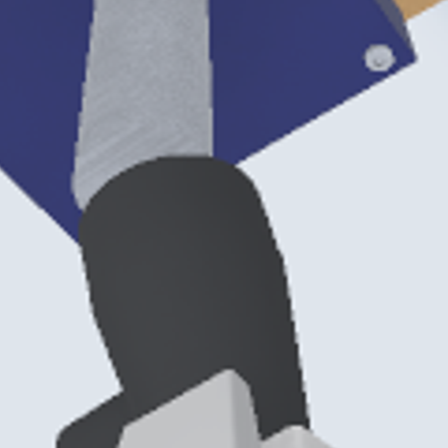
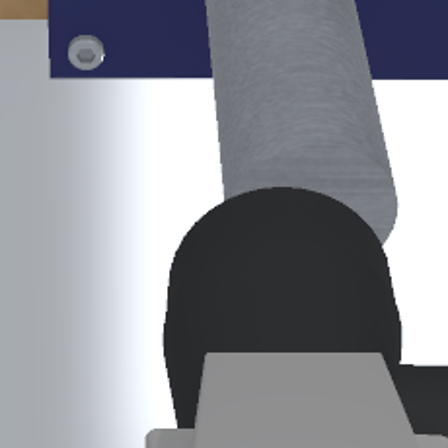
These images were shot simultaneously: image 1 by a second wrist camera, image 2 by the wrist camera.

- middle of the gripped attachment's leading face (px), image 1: [170, 222]
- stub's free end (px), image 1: [143, 185]
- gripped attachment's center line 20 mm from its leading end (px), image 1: [203, 342]
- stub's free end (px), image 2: [311, 215]
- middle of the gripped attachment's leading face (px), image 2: [278, 288]
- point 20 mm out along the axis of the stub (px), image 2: [330, 336]
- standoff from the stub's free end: 12 mm
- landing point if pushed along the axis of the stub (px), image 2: [269, 216]
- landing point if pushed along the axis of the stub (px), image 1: [170, 167]
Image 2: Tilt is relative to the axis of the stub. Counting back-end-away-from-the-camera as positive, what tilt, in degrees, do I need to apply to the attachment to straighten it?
14 degrees
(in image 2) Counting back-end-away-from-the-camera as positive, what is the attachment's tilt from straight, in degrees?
-14 degrees
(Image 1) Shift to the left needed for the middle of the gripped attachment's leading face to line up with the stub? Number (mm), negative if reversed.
4
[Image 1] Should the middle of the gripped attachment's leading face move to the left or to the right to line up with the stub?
left
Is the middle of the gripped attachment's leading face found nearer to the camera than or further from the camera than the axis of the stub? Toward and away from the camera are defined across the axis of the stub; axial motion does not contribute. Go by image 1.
nearer
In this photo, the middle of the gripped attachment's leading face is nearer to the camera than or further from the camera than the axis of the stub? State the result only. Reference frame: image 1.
nearer
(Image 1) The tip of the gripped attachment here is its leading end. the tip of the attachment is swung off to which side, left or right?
left
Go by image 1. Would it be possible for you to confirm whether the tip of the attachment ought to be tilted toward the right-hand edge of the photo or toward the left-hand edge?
It ought to be tilted toward the right-hand edge.
